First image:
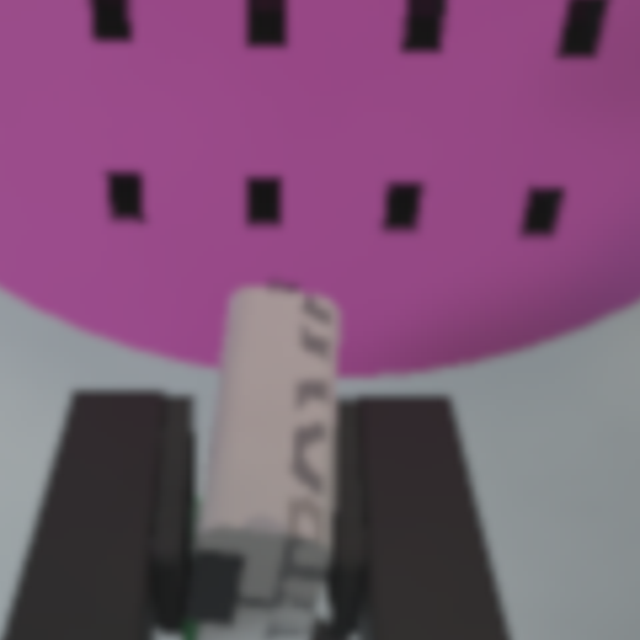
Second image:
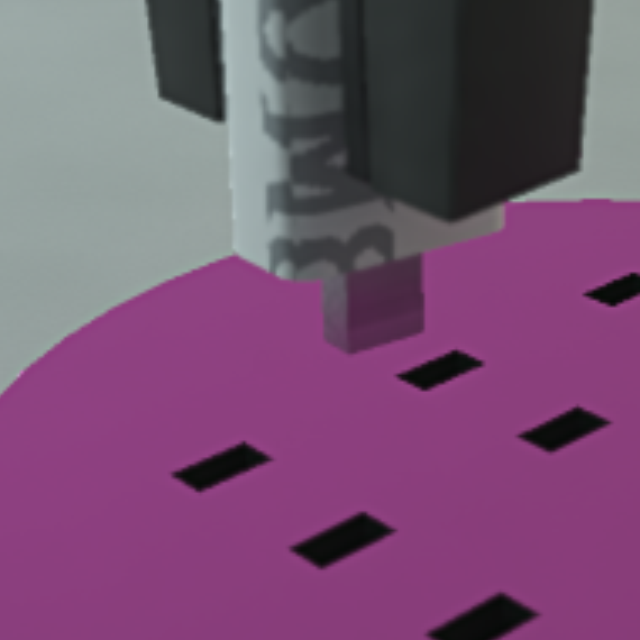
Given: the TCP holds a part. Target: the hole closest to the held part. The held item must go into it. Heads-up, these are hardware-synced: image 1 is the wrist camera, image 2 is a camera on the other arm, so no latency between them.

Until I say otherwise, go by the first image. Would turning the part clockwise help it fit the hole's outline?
No.
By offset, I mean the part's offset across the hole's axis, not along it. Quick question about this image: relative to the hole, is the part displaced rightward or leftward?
It's displaced rightward.
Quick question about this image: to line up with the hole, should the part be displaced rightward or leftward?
It should be displaced leftward.
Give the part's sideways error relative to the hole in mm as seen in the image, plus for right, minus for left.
+2.2 mm
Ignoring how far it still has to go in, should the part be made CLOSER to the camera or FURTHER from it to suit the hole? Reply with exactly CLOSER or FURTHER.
FURTHER
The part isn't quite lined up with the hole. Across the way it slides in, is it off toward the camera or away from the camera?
toward
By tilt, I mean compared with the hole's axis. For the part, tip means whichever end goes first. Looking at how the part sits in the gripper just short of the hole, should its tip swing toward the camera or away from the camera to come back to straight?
Its tip should swing 2° toward the camera.
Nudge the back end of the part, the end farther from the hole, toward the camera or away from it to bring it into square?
Away from it
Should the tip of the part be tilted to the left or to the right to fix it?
The tip should be tilted to the left.
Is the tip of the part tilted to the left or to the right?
The tip is tilted to the right.
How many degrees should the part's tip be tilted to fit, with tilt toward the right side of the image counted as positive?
-2°
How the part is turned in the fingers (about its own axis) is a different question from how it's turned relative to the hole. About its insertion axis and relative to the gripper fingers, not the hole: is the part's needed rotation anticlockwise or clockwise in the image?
anticlockwise
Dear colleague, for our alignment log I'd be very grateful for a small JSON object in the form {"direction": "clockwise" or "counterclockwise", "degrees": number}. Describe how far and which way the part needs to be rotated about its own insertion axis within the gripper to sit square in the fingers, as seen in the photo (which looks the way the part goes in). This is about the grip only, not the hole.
{"direction": "counterclockwise", "degrees": 6}
